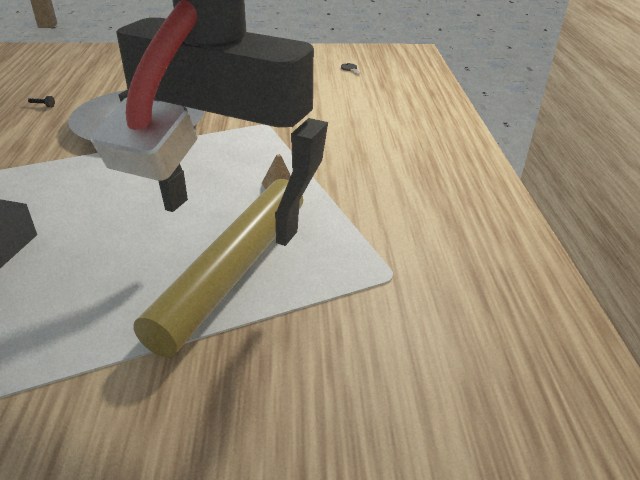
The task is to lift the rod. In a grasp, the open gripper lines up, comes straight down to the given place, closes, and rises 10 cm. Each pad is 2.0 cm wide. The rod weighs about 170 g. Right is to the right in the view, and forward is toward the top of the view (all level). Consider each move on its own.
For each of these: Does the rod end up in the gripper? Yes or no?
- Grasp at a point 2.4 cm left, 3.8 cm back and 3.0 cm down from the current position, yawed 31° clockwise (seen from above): No
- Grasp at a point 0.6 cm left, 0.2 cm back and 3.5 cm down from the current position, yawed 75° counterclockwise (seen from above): No
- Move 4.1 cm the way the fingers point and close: Yes
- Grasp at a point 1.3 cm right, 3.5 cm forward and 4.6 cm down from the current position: Yes
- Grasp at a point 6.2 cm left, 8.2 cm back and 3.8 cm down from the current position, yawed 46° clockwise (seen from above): No
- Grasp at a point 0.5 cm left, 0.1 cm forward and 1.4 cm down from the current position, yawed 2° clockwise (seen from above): No
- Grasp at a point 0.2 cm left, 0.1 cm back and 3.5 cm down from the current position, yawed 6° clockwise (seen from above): Yes
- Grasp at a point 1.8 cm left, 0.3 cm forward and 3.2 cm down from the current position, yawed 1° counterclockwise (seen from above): Yes
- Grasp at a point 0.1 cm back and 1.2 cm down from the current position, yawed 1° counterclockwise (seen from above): No
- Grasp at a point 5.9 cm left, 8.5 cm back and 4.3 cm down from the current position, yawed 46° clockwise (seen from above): No
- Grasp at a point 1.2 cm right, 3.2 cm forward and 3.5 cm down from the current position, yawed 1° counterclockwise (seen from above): Yes
